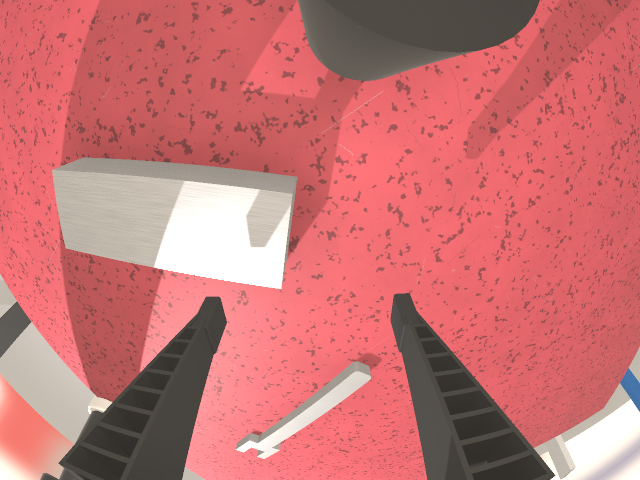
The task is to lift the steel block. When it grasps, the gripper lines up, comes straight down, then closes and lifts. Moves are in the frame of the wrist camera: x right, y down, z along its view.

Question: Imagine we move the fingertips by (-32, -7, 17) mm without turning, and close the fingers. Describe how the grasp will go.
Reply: The fingers miss it, and close on air.

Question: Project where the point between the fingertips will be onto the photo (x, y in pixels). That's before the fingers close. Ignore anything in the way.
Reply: (253, 291)

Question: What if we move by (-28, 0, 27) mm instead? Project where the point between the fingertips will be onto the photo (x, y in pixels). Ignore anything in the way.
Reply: (262, 299)

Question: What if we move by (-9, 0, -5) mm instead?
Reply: (288, 312)
